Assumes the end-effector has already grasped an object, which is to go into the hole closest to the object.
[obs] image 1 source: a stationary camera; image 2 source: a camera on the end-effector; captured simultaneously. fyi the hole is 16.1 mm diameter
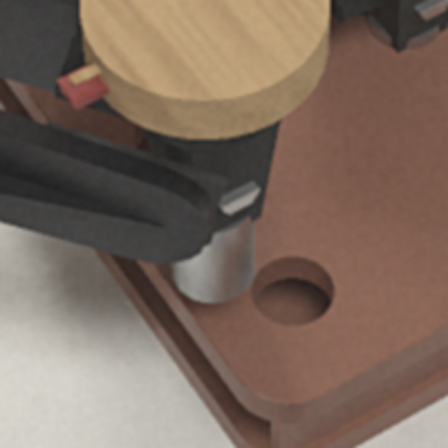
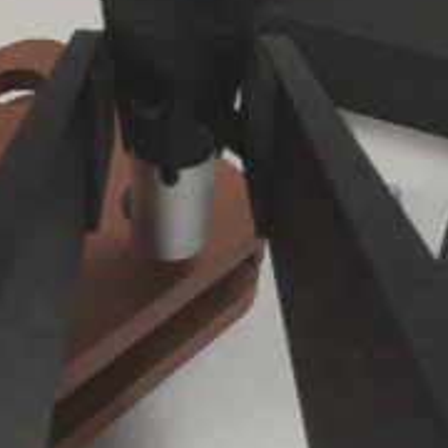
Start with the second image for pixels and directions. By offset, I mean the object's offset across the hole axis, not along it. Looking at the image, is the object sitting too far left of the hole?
No
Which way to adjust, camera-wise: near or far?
Far.
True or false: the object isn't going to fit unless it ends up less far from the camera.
False
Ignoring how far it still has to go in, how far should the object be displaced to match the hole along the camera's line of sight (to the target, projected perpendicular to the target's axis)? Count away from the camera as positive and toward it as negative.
+15 mm
